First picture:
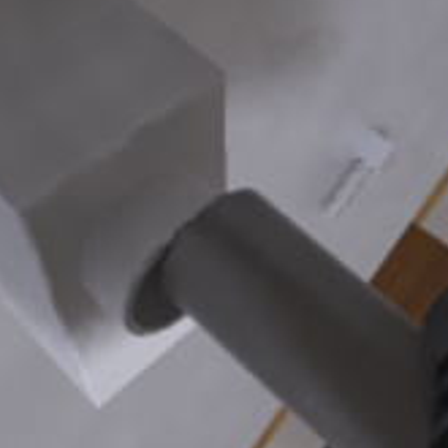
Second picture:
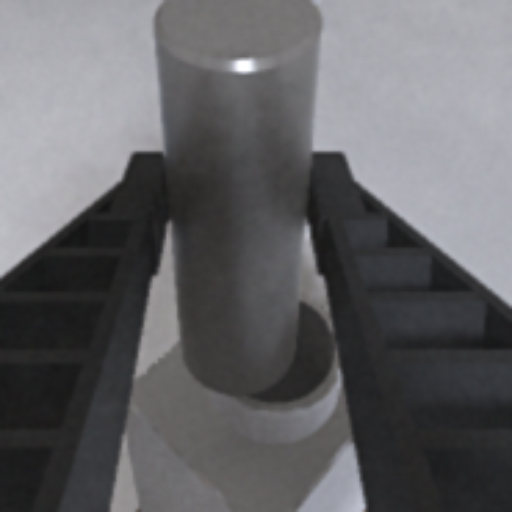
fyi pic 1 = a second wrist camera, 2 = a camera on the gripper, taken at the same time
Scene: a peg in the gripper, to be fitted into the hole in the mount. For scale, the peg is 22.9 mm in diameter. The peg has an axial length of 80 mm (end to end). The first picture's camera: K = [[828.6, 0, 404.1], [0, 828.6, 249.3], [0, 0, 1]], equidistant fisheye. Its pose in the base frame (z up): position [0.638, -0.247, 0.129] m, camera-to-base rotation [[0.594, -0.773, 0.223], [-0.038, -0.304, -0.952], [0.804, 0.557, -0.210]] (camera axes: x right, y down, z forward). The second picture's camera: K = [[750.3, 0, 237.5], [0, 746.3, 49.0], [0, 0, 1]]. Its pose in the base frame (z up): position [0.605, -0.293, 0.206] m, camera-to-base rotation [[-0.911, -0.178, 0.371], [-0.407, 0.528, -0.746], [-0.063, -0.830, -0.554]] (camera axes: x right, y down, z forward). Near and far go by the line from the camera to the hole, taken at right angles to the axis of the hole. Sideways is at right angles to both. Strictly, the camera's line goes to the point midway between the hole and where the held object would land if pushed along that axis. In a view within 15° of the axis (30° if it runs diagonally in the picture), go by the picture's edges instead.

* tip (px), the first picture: (209, 240)
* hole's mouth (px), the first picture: (186, 274)
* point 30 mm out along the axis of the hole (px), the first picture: (315, 393)
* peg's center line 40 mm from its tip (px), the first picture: (391, 401)
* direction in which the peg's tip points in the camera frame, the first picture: [-0.75, -0.61, 0.25]
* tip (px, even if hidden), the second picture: (238, 343)
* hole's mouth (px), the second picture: (274, 345)
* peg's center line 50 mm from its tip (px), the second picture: (238, 166)
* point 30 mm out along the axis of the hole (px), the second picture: (279, 249)
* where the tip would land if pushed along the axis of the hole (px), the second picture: (238, 343)
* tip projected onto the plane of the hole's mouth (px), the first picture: (209, 240)
